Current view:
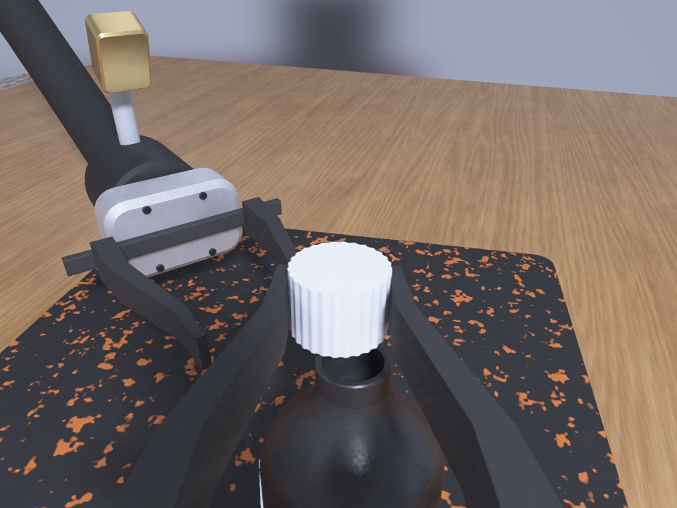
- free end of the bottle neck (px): (353, 360)
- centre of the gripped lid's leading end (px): (339, 325)
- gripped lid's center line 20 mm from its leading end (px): (339, 277)
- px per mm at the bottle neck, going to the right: 2.7
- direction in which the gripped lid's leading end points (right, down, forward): [-0.01, 0.87, 0.49]
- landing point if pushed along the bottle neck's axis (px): (339, 357)

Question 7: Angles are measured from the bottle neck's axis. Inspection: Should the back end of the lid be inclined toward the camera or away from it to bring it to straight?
The back end should be inclined 2° away from the camera.
